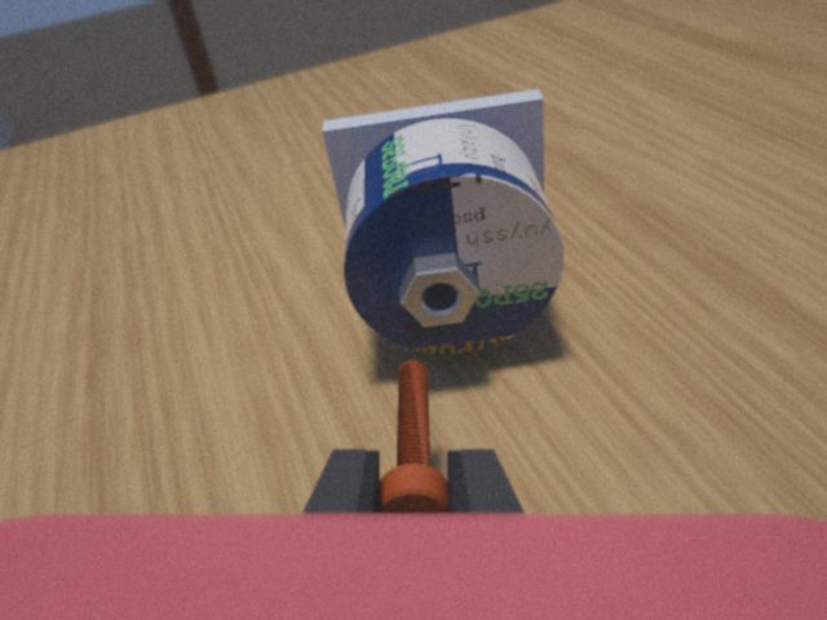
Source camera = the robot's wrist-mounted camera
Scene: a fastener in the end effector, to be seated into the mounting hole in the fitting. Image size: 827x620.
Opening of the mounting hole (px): [440, 299]
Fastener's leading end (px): [413, 371]
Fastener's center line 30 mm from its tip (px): [413, 491]
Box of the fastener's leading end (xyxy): [399, 360, 427, 382]
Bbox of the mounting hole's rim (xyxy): [422, 285, 457, 312]
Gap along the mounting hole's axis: 17 mm
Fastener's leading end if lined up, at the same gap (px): [447, 351]
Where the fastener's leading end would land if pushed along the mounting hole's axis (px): [409, 318]
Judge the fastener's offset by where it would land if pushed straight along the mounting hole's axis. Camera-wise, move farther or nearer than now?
Nearer
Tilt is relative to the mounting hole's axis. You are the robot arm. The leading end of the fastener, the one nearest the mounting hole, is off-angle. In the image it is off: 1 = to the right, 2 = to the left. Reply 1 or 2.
1
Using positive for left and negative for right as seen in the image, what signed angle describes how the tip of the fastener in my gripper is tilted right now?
-2.6°
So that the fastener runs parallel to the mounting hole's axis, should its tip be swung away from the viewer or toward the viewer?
Toward
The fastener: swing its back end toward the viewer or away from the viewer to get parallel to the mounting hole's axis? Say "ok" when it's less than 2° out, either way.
Away
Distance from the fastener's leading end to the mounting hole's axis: 8 mm
